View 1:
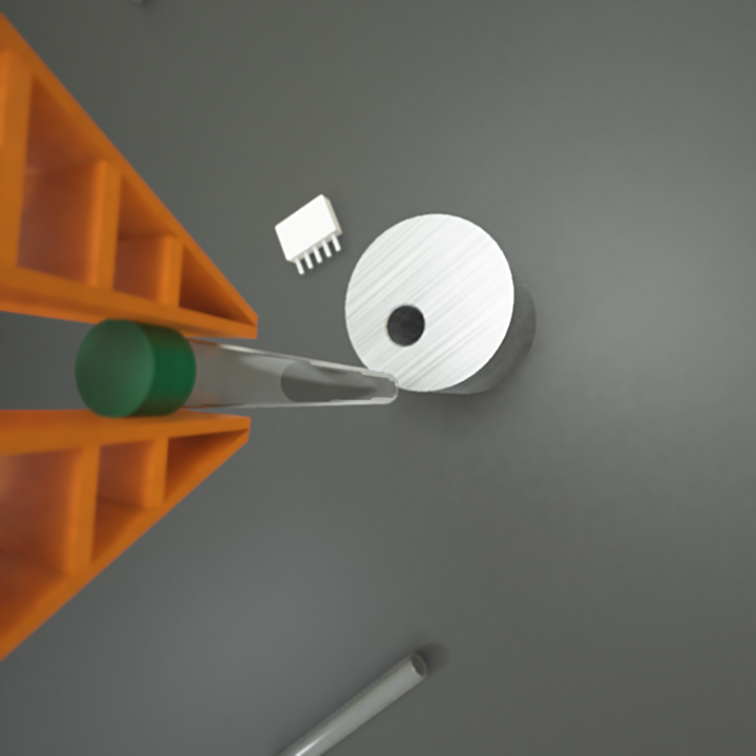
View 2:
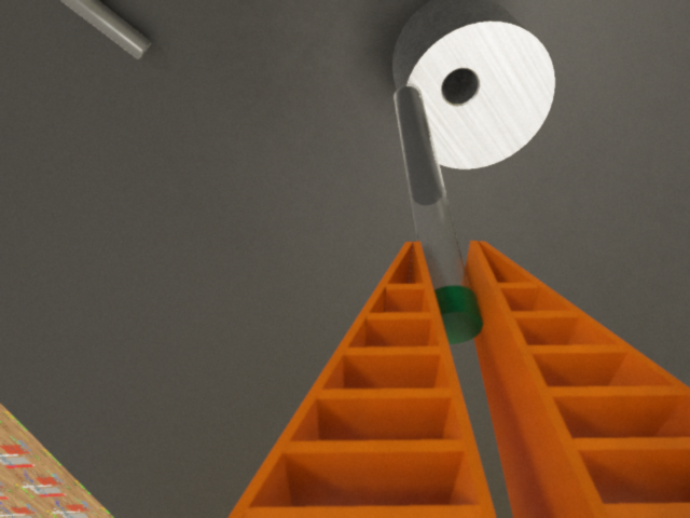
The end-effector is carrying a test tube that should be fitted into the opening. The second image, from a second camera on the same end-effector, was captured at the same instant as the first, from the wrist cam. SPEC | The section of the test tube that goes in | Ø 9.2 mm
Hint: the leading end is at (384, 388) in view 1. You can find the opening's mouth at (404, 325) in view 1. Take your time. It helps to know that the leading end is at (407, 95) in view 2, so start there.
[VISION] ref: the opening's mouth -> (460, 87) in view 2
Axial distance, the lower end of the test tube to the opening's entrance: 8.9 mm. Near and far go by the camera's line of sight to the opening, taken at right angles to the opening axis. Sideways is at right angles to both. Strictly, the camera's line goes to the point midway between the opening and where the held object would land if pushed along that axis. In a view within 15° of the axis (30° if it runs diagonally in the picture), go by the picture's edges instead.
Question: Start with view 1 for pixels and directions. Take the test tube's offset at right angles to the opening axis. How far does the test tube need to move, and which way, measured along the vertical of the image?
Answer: 19.4 mm toward the top

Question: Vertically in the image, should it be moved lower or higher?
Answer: Higher

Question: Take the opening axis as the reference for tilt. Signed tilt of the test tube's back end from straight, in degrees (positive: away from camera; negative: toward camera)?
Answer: -6°

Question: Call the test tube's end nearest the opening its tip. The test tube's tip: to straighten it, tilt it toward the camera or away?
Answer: Toward, by 6°.

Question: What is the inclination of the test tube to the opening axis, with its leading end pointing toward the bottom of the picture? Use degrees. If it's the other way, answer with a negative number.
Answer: +1

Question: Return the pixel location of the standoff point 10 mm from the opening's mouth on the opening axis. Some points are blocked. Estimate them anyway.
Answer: (391, 320)

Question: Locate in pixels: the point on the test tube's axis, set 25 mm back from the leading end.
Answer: (352, 385)

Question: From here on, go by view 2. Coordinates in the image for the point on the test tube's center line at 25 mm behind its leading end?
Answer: (415, 136)

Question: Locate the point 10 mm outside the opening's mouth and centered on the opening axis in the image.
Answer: (466, 98)

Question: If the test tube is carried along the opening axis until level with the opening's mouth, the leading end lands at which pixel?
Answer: (404, 85)

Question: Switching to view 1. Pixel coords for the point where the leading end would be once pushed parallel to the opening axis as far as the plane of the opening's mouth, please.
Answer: (397, 388)

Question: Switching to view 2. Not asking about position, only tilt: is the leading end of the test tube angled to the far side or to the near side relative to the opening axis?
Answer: Near side

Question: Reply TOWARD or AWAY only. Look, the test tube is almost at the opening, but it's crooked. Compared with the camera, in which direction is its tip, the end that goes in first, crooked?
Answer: TOWARD
